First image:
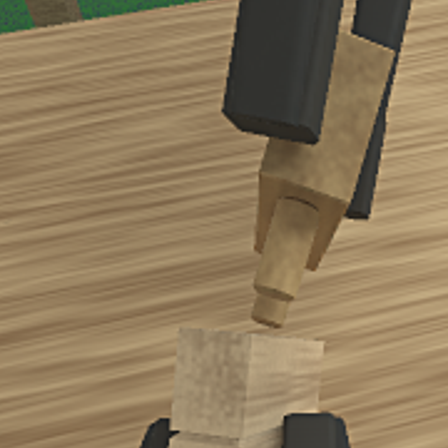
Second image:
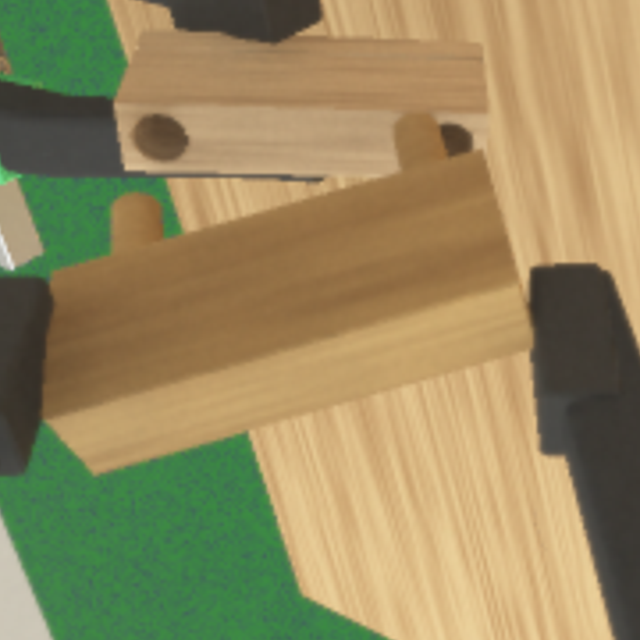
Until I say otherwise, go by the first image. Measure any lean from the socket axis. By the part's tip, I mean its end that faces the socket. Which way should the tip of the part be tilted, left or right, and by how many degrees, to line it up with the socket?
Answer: Right, 11.0 degrees

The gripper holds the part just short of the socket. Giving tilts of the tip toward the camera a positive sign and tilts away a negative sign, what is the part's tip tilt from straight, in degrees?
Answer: +6.0°

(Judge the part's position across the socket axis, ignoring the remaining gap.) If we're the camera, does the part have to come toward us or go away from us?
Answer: away from us

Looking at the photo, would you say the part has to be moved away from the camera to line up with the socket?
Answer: Yes

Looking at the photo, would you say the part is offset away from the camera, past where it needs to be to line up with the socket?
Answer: No
